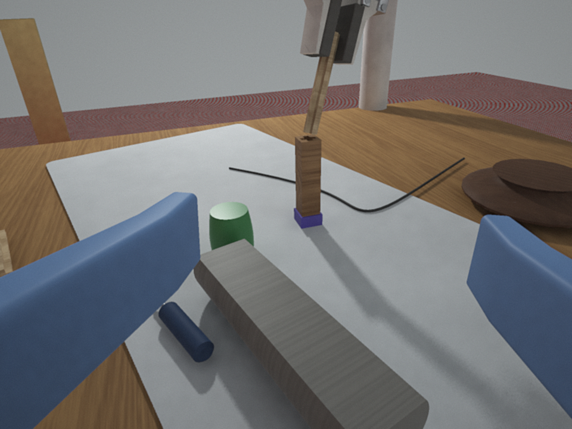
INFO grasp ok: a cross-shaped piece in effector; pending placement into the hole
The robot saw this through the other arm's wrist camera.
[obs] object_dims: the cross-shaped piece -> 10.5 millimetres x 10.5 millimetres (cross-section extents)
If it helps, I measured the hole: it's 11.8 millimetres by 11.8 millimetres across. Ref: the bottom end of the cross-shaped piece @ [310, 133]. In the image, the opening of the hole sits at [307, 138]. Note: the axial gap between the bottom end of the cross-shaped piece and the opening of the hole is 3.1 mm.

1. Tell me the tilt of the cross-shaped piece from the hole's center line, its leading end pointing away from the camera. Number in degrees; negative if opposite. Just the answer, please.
-14
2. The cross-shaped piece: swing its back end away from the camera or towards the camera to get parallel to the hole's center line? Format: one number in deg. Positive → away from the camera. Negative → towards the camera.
-14
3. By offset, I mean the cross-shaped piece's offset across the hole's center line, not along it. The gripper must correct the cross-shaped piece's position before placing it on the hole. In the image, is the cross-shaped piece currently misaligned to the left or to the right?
To the right
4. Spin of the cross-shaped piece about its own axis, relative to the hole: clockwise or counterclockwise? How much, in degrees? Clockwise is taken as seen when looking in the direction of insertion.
Hard to tell from this view: somewhere between 13° clockwise and 21° counterclockwise. I'd look again from closer, or from another side.
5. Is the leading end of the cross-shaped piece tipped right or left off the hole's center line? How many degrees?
left, 13°
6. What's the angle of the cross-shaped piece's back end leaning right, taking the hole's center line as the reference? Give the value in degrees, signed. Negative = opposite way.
13
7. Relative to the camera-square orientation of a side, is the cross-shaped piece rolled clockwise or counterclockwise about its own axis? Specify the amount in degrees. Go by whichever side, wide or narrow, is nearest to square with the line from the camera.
Can't tell exactly from this view: somewhere between 1° counterclockwise and 35° counterclockwise. A closer look or another angle would help.
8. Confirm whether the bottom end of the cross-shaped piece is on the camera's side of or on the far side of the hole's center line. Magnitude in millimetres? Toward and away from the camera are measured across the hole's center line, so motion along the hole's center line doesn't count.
Can't tell exactly from this view: probably between 1.0 mm to the camera's side and 9.0 mm to the far side. I'd look again from closer, or from another side.
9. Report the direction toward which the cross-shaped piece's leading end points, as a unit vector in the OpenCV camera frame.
[-0.21, 0.94, 0.25]
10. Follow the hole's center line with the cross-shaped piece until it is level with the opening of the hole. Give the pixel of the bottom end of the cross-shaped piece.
[310, 137]
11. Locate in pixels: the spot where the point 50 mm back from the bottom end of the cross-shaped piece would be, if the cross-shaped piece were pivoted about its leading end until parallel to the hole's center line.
[310, 63]
